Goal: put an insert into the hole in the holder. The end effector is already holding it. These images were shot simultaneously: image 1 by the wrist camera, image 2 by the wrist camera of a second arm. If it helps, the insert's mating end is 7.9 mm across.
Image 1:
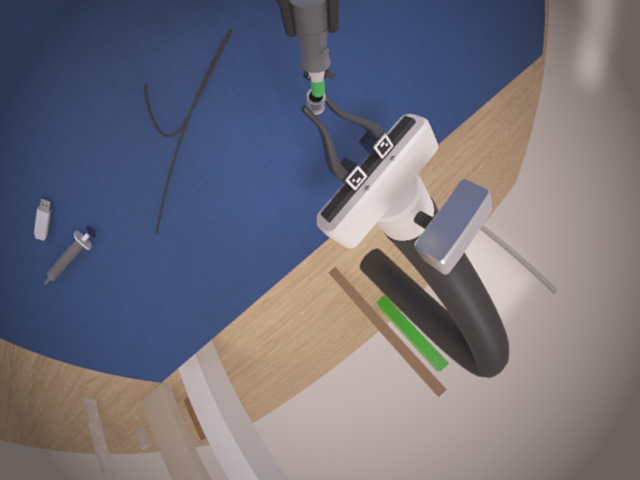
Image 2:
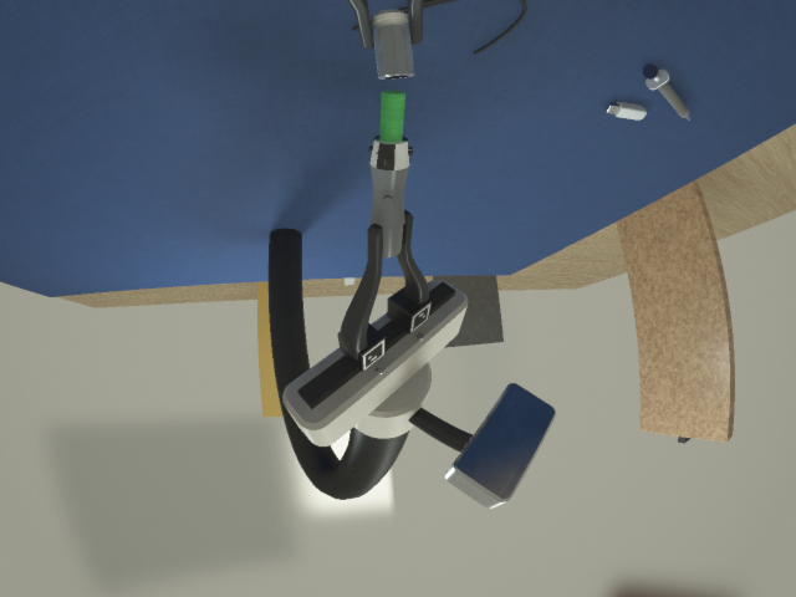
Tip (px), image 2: [393, 92]
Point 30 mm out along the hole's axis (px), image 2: [405, 160]

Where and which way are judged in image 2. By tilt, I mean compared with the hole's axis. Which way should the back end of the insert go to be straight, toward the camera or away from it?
Toward the camera, by 13°.

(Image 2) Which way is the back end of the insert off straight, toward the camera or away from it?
Away from the camera, by 13°.
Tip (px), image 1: [318, 92]
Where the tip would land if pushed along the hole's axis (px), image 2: [391, 77]

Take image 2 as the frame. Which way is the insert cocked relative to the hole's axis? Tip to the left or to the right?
Right

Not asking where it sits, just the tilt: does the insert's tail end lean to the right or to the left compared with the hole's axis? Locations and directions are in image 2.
Left
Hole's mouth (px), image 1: [315, 96]
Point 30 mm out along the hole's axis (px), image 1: [316, 76]
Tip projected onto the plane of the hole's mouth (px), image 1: [318, 95]
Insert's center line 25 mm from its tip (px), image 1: [315, 64]
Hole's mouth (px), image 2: [396, 77]
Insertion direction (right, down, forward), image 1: [-0.02, -0.24, 0.97]

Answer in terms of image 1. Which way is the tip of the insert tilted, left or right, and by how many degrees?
Right, 4 degrees
